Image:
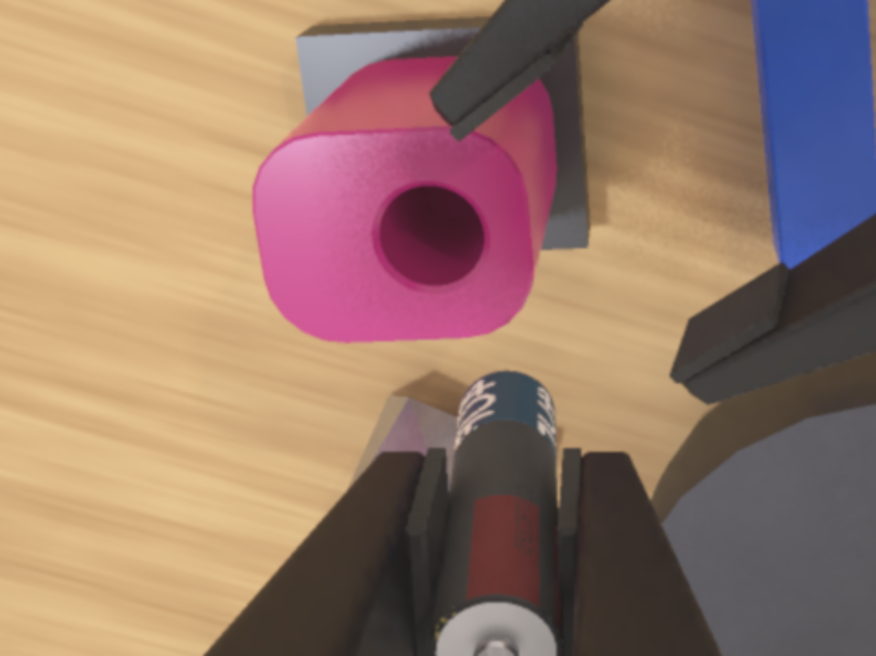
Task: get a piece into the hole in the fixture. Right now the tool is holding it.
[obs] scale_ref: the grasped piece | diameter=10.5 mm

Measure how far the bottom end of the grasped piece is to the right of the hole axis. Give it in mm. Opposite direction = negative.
15
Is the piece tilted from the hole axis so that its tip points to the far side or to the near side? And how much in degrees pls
1 deg to the far side
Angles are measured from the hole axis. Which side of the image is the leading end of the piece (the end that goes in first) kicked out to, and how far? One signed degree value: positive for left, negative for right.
4°
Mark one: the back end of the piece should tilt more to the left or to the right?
left
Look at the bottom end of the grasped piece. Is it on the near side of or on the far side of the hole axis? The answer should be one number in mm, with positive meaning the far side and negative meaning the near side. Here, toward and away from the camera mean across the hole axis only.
7
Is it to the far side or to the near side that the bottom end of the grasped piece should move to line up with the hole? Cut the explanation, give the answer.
Near side
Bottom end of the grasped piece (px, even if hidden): [507, 412]
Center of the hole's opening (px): [430, 238]
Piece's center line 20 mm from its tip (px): [503, 502]
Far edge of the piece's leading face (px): [493, 451]
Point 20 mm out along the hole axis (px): [404, 294]
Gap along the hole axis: 26 mm
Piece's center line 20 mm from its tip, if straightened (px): [487, 502]
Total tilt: 4 deg
